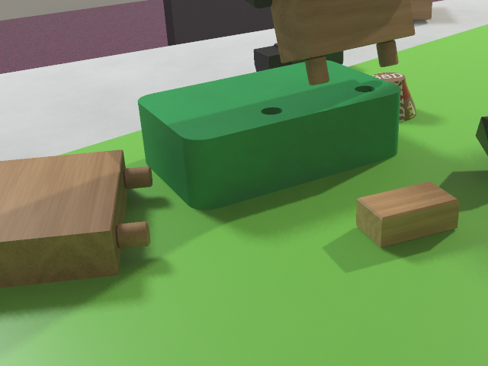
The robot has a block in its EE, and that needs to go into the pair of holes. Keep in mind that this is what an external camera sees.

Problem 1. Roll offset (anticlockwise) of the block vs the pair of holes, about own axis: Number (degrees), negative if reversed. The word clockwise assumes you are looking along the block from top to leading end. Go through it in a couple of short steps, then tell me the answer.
Across its leading end, its midline runs from (348, 75) to (363, 73)
Matched to the pair of holes, that would run from (350, 74) to (361, 73)
So it's rolled about 15° anticlockwise
Answer: 15
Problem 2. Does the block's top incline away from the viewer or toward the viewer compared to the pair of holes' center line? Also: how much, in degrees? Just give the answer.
away, 14°
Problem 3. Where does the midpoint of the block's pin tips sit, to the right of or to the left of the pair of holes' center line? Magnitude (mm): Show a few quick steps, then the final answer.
Leading end at (356, 74), pair of holes at (319, 99)
Gap along the axis ≈ 6.8 mm
Pushed straight in, it lands at (355, 91)
Its miss has a component of 36.0 px to the right
Scale that way ≈ 2.67 px/mm
Offset = 36.0 / 2.67 = 13.5 mm
Answer: right, 13.5 mm
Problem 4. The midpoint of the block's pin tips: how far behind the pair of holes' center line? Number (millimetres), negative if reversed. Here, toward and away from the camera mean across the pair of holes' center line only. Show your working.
Leading end at (356, 74), pair of holes at (319, 99)
Gap along the axis ≈ 6.8 mm
Pushed straight in, it lands at (355, 91)
Its miss has a component of 7.8 px away from the viewer
Scale that way ≈ 0.85 px/mm
Offset = 7.8 / 0.85 = 9.2 mm
Answer: 9.2
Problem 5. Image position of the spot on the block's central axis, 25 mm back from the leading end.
(344, 7)
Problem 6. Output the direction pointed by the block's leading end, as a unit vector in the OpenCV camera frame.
[0.20, 0.96, 0.17]
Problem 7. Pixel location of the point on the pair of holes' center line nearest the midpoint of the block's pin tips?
(319, 82)
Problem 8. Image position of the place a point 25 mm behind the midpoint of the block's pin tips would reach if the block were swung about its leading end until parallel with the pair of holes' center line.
(357, 7)
